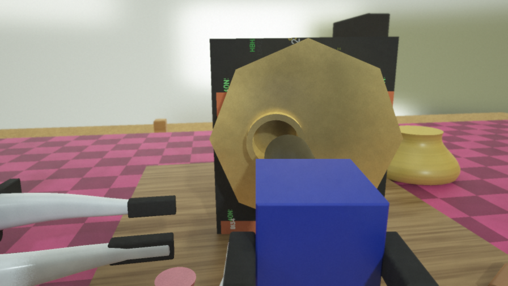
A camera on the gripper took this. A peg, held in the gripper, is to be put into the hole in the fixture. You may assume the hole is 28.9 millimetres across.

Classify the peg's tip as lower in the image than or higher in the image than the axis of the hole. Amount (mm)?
lower, 1.8 mm
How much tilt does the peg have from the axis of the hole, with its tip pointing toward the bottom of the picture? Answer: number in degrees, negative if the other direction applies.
-1
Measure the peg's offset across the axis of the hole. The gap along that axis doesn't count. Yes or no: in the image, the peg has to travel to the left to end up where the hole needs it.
Yes
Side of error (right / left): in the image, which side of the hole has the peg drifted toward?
Right
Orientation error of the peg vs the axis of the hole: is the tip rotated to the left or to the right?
left
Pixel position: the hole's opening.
(275,143)
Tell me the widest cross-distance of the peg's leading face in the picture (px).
47 px
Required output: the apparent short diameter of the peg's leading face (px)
44 px
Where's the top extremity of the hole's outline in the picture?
(276,120)
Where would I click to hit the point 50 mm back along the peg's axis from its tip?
(298,193)
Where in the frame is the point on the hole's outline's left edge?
(252,143)
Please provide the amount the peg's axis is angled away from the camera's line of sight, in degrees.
18 degrees
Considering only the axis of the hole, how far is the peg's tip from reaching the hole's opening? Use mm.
Unclear from nearly end-on: about 11 to 33 mm. A side view would settle it.
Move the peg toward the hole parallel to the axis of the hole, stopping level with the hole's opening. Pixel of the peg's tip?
(285,146)
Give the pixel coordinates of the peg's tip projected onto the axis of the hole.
(277,154)
